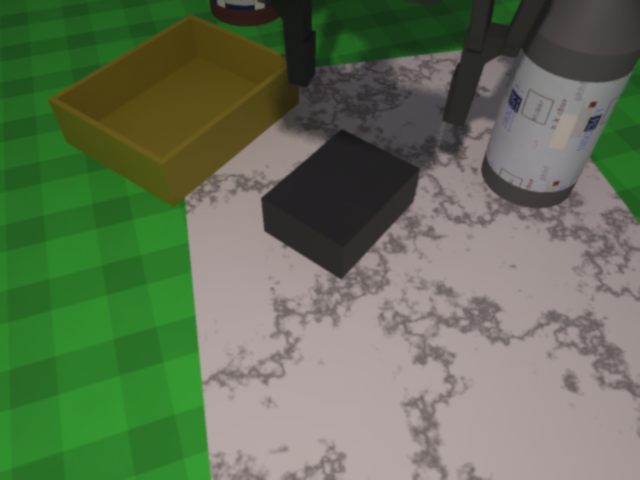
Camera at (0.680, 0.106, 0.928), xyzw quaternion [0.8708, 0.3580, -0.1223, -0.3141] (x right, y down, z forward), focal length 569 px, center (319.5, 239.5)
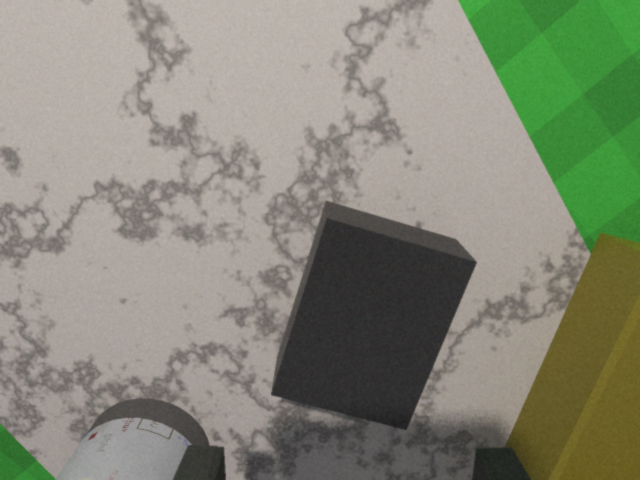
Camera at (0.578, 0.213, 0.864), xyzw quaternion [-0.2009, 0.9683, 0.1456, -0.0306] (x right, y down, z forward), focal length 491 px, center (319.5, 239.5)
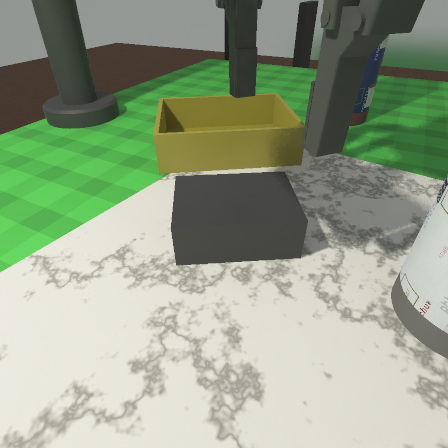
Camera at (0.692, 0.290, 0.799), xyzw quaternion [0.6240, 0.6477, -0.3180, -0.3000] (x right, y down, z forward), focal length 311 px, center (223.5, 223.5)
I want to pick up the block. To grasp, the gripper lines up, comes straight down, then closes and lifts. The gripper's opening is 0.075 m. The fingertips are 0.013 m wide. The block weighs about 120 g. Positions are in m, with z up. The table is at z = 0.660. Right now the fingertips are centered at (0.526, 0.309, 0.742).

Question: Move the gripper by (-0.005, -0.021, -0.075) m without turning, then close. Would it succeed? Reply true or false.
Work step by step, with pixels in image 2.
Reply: Open fingertips: (283, 306) and (454, 307)
Their height above the table: 0.007 m
Way in: clear.
The fingers overlap it by 0.022 m from their tips.
Width at the pads: 0.065 m
Once gripped, the pads press on it about 15° from head-on.
Weight: about 120 g
Center of mass: (366, 314), 0.001 m horizontally from the middle of where it's gripped
The pads can hold that.
Answer: true

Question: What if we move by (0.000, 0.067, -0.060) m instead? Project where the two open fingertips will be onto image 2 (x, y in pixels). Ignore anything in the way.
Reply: (198, 478) and (363, 479)

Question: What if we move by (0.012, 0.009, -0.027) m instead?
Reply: (199, 417) and (409, 418)

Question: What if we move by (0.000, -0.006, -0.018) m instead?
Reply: (241, 411) and (465, 413)

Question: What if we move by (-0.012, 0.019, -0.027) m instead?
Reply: (251, 460) and (454, 462)

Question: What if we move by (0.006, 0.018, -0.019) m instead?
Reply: (202, 457) and (417, 459)
